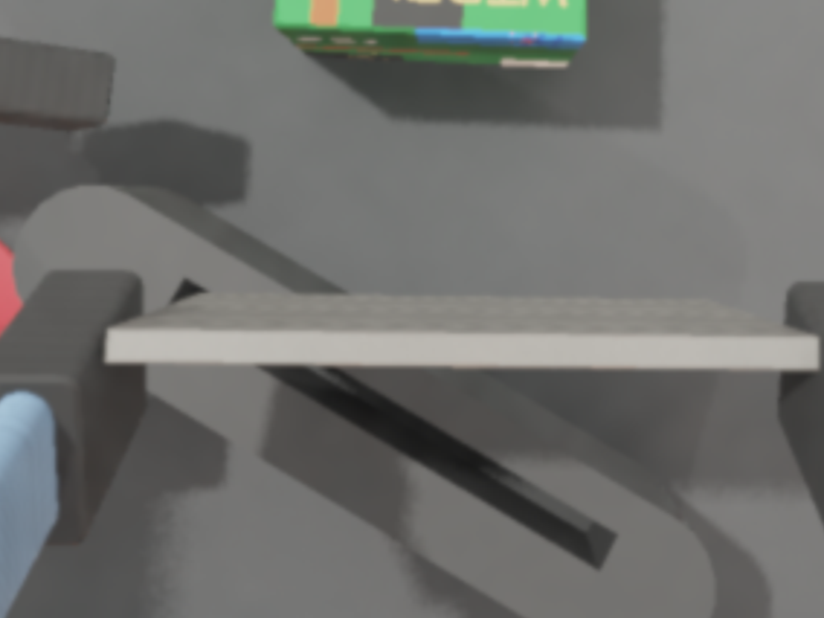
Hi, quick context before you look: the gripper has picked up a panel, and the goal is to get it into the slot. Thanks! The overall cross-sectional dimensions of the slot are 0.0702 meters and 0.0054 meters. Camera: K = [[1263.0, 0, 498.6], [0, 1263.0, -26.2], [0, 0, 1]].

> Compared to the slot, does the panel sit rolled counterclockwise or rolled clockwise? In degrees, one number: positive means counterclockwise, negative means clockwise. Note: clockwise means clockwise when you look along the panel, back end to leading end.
29

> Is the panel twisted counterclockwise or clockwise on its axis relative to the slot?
counterclockwise

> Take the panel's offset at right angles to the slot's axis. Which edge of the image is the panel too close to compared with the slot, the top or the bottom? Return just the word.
top

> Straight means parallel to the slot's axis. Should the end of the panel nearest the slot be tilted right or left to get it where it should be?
right

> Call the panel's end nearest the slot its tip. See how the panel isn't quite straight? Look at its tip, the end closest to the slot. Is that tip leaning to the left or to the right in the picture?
Left
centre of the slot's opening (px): (388, 421)
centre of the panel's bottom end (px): (456, 307)
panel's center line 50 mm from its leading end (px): (467, 349)
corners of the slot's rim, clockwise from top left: (184, 276), (618, 534), (599, 571), (163, 311)
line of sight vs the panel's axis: 5 degrees
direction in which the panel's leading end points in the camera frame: [-0.06, 0.18, 0.98]

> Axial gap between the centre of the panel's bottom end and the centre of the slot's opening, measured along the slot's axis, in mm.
Hard to tell when looking along the axis: roughly 2 to 22 mm. A look from the side would settle it.
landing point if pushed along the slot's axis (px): (457, 301)
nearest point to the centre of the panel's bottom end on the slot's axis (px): (384, 434)
